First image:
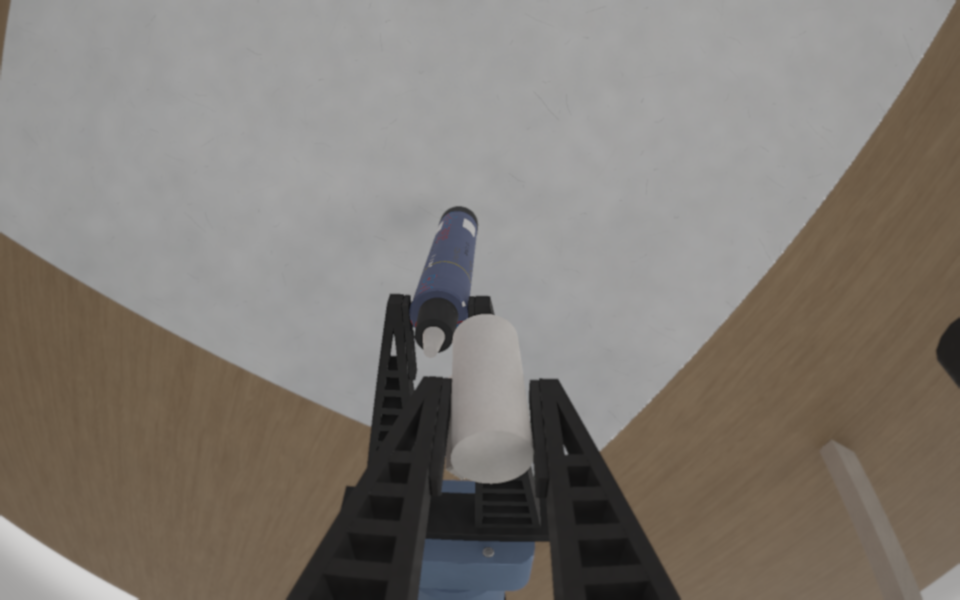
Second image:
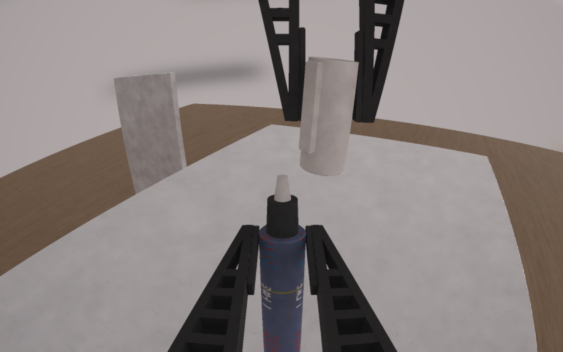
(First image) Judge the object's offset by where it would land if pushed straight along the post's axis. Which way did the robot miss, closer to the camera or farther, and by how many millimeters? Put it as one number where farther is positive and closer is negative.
-6.7 mm
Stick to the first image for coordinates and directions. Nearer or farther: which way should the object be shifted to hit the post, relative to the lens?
Farther
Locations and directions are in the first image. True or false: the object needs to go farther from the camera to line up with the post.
True
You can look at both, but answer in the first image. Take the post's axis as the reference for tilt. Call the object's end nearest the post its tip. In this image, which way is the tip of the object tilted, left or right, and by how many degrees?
Left, 4 degrees
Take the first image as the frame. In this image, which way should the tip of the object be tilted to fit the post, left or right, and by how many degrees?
Right, 4 degrees
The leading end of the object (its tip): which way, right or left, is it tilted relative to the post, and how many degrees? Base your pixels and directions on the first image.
Left, 4°
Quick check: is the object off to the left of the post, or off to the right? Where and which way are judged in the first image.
It's off to the right.
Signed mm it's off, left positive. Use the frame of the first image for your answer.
-13.5 mm
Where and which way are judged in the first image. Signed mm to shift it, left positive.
13.5 mm
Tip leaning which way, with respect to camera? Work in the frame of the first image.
Toward the camera.
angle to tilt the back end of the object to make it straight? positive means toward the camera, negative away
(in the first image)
+8°
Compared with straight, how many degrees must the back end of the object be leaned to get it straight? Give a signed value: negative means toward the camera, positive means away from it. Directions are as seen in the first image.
-8°
